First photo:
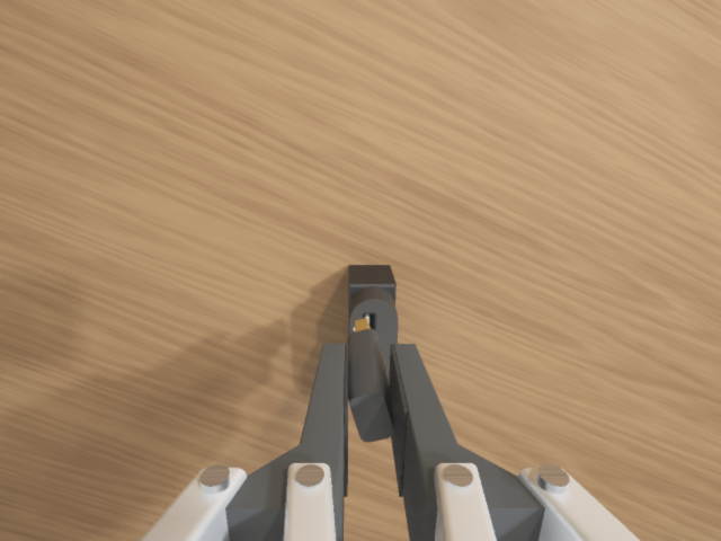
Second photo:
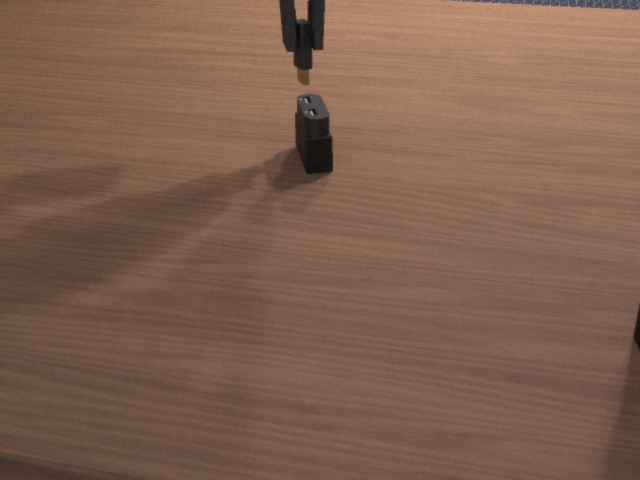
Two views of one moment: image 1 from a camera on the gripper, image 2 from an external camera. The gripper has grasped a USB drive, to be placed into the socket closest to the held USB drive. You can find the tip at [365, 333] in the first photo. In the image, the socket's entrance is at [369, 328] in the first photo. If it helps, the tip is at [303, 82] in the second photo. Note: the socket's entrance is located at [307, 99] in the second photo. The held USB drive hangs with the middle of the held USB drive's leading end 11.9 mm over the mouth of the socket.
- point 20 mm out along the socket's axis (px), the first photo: [372, 355]
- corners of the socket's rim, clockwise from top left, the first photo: [363, 314], [375, 314], [375, 343], [363, 343]
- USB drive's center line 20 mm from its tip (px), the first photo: [367, 363]
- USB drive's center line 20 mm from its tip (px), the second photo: [302, 56]
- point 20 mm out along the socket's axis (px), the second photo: [306, 73]
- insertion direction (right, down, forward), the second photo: [0.01, 0.86, 0.51]
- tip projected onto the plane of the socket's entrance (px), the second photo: [303, 98]
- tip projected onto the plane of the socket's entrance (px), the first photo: [363, 319]

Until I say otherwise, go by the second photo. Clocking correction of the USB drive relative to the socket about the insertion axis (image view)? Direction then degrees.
CW 16 deg

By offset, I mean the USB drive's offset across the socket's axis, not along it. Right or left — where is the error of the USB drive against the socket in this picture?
Left

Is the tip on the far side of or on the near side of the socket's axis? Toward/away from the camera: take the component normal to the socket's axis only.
far side

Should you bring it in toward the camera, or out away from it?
In toward the camera

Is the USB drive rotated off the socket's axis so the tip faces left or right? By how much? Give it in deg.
0°

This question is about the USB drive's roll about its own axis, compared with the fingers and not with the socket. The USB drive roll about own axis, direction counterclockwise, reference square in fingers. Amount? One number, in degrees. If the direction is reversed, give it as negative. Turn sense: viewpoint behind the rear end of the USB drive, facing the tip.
16

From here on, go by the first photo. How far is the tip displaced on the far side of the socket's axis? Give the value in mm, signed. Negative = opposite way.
-4.0
